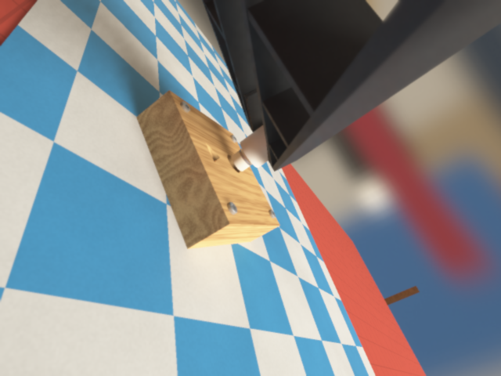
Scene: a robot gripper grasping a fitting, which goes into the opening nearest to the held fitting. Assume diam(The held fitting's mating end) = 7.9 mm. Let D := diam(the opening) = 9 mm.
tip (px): (236, 163)
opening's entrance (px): (233, 163)
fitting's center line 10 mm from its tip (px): (255, 150)
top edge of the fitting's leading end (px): (231, 156)
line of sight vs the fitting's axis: 75.2°
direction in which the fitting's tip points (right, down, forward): [-0.80, 0.54, 0.26]
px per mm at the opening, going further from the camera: 0.7
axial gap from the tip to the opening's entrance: 0.14 cm
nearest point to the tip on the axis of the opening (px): (236, 161)
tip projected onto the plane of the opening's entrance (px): (234, 165)
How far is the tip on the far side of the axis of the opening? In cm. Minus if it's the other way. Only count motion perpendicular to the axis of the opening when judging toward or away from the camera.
-0.11
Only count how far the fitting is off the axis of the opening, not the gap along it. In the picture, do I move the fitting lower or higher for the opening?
Move it higher in the picture.
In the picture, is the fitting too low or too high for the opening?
It's too low in the picture.
